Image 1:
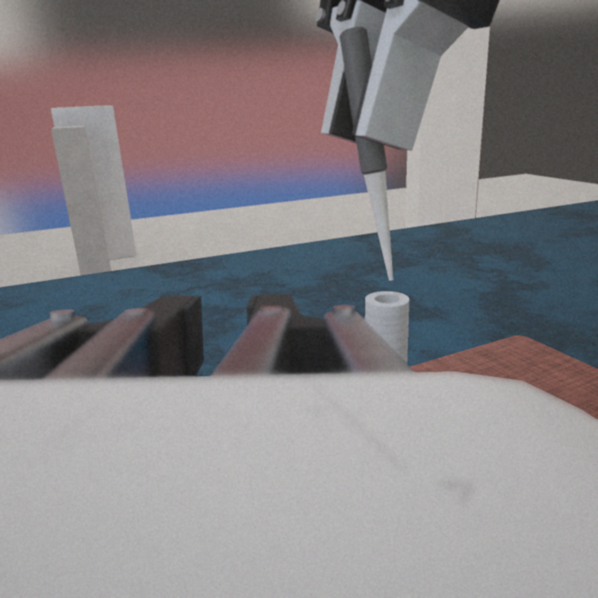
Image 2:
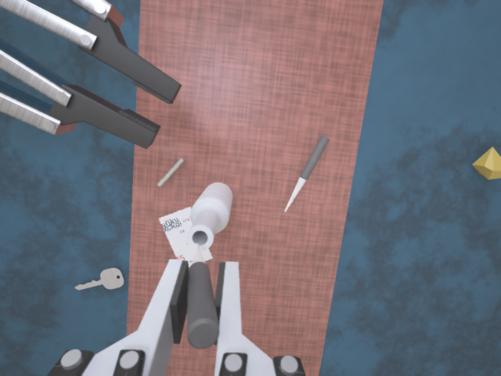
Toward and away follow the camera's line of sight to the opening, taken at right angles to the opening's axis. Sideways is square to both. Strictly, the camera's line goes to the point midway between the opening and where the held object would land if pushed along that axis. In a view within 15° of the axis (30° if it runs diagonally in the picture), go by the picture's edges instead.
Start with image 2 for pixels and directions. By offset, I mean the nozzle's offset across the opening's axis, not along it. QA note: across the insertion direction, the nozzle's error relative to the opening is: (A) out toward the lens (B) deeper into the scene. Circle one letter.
B
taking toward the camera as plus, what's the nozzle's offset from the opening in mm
-1.4 mm
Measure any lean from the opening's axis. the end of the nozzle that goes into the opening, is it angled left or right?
left
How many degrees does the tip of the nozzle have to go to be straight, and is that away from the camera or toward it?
8°, toward the camera
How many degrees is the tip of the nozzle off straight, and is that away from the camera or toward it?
8°, away from the camera
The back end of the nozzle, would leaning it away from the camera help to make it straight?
Yes
